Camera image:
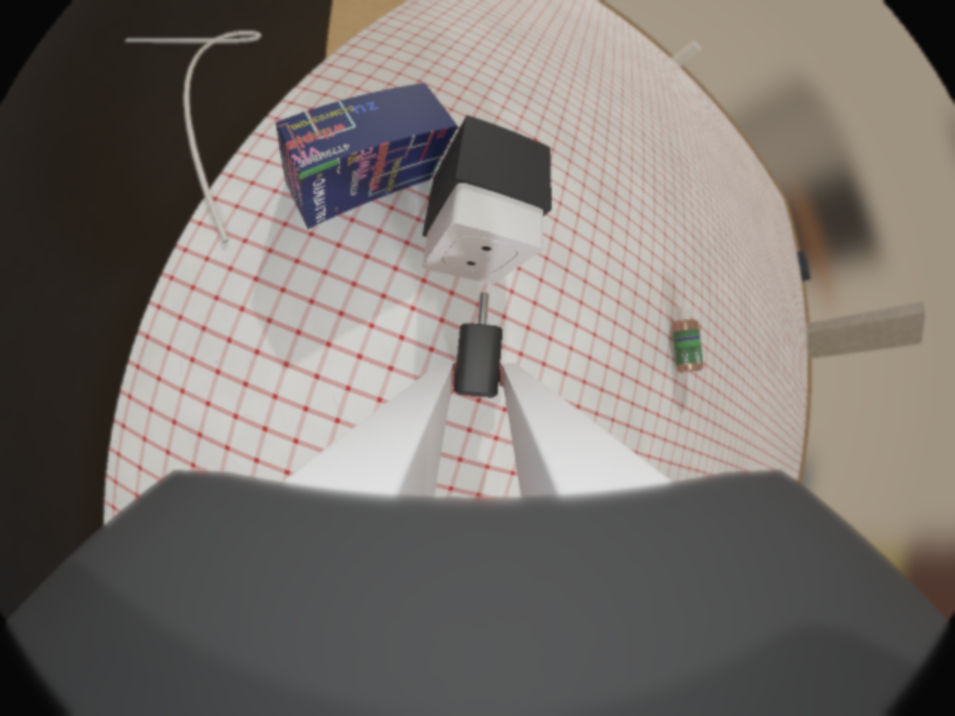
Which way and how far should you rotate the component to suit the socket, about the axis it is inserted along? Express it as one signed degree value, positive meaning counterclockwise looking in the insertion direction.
-22.2°

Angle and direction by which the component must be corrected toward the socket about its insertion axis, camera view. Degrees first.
22.2° clockwise

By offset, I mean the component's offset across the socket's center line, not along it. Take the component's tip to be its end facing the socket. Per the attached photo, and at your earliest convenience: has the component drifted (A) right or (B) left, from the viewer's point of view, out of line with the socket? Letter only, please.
A

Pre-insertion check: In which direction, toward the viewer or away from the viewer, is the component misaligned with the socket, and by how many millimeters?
Away from the viewer, 6 mm

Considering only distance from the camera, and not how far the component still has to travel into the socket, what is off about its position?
It is too far from the camera

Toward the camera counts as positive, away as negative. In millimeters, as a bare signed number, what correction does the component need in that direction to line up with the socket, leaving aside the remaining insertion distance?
6
